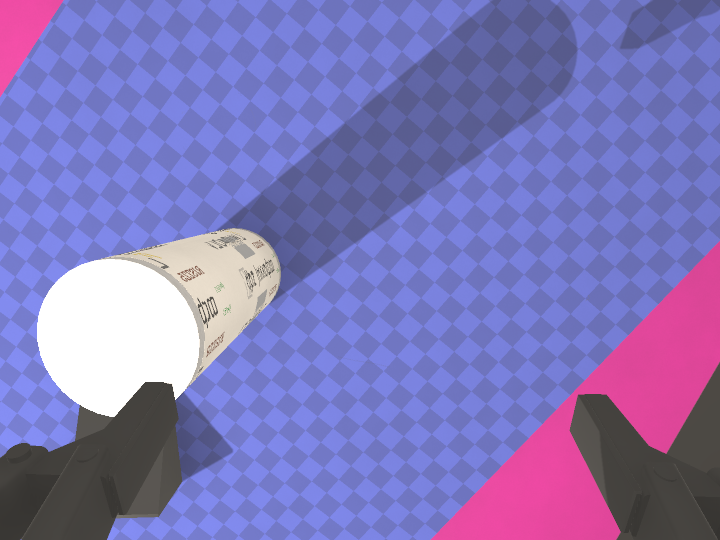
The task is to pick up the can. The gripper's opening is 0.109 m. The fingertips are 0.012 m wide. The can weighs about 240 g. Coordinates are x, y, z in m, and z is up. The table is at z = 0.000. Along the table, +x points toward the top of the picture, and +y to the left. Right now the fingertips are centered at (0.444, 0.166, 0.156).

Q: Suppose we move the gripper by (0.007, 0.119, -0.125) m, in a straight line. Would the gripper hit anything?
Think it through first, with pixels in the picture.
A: Path of the gripper's tip: (372, 406) to (152, 289)
Height above the table: 0.156 m to 0.031 m
After 0.028 m, a finger hits the can at (138, 385).
Answer: Yes.

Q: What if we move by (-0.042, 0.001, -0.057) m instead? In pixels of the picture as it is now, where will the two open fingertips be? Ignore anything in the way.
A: (236, 439) and (505, 447)

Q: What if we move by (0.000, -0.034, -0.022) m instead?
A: (307, 372) and (652, 381)

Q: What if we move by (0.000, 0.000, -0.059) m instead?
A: (236, 337) and (512, 344)

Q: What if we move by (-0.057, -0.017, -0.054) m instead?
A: (281, 477) and (552, 486)

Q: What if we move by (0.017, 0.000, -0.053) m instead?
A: (229, 299) and (519, 305)

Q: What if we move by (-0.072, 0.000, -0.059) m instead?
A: (243, 502) and (503, 511)

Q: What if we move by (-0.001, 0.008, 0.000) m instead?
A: (148, 402) and (543, 413)
